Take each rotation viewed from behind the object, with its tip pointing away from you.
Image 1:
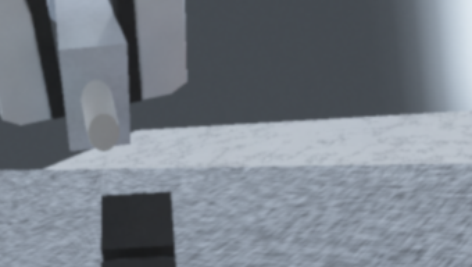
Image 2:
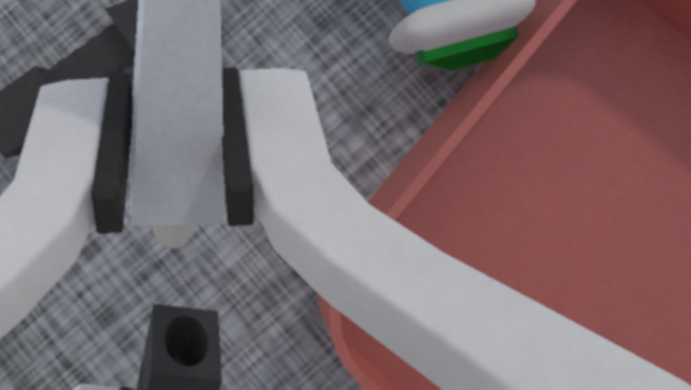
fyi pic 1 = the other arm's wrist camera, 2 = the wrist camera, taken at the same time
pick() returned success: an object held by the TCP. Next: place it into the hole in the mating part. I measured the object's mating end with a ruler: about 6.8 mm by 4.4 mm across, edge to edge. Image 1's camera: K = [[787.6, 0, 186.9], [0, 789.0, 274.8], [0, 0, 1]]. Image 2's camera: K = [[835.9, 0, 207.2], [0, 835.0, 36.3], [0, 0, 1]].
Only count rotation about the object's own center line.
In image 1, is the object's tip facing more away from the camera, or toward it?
Toward
